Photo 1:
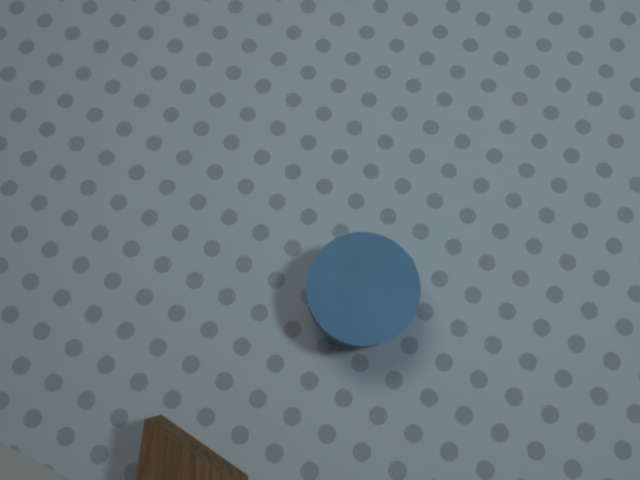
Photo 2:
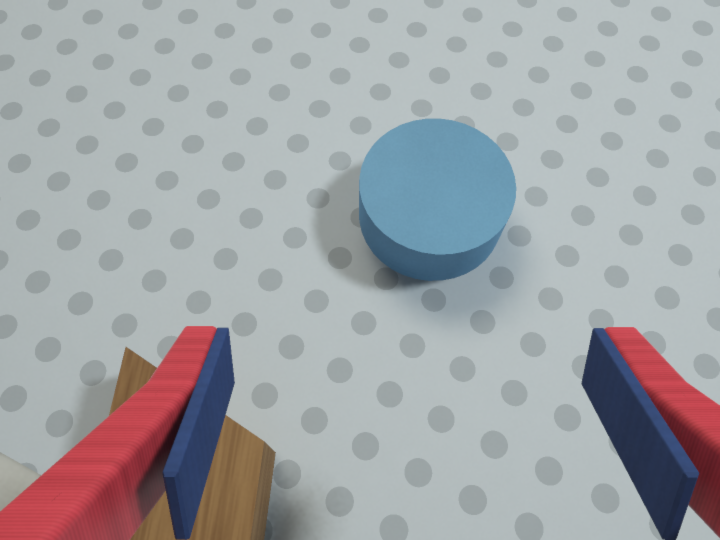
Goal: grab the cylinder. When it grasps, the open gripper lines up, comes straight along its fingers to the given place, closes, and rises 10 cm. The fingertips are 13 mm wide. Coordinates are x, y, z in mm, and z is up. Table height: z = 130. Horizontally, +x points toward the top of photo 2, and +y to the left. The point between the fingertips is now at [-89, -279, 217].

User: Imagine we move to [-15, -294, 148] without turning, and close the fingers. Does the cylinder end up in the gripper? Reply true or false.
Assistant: true

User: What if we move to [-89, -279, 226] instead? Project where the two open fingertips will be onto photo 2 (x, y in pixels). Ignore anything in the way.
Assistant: [223, 342] and [602, 342]

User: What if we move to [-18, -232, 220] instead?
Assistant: [53, 55] and [344, 56]

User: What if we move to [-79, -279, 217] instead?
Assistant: [236, 307] and [578, 308]
